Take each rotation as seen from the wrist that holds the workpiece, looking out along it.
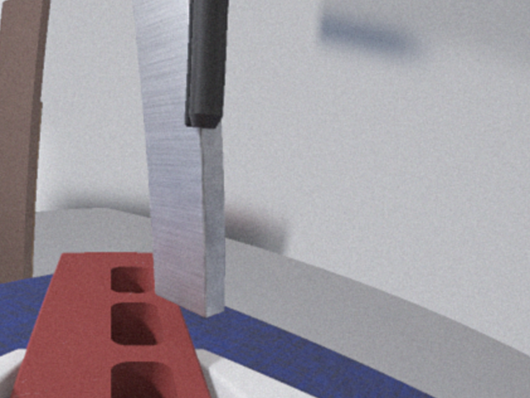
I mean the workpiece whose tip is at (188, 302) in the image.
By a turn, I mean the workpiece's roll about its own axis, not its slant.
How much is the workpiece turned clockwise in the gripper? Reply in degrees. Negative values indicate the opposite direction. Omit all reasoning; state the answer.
-30
